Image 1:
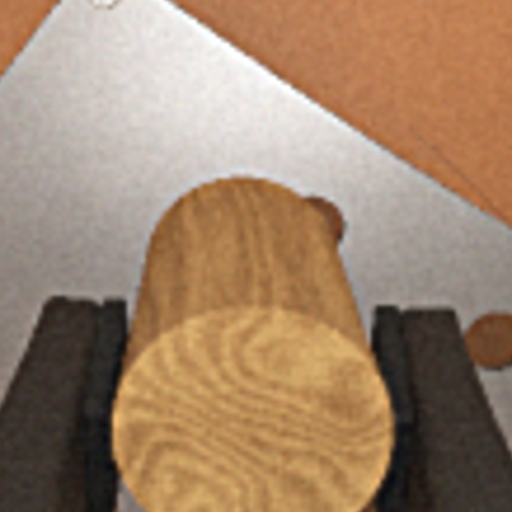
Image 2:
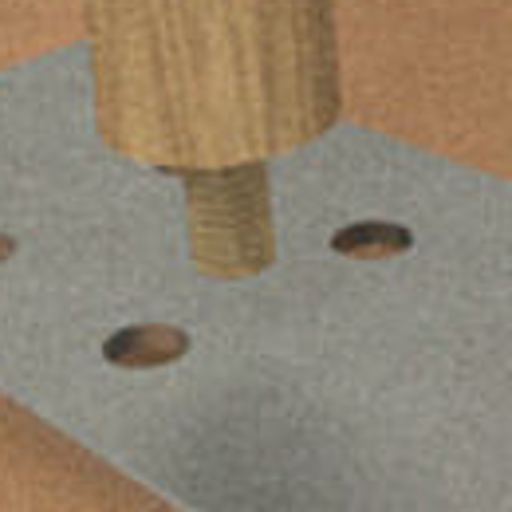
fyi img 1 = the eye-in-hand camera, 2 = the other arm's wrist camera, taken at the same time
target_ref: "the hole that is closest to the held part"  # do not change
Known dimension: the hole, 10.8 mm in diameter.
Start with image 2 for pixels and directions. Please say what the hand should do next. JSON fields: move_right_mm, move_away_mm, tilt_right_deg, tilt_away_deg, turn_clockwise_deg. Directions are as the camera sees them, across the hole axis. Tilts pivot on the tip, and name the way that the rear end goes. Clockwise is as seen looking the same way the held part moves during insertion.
{"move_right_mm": -11.4, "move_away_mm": 1.7, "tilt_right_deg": 1, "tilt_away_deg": 0, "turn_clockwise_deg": 0}
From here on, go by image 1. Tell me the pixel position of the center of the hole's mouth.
(311, 227)
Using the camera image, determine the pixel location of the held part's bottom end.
(241, 248)
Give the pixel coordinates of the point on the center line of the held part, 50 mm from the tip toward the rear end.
(244, 308)
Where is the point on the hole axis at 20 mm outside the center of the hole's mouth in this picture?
(316, 244)
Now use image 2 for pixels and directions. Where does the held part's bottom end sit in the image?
(234, 260)
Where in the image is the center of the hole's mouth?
(146, 345)
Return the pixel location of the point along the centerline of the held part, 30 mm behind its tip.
(209, 20)
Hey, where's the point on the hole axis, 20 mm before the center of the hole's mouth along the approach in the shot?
(130, 196)
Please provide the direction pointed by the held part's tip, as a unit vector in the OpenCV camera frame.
[0.13, 0.91, 0.40]
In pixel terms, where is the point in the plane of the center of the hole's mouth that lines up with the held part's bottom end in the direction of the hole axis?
(241, 344)
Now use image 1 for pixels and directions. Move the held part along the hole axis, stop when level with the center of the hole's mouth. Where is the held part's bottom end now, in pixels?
(242, 238)
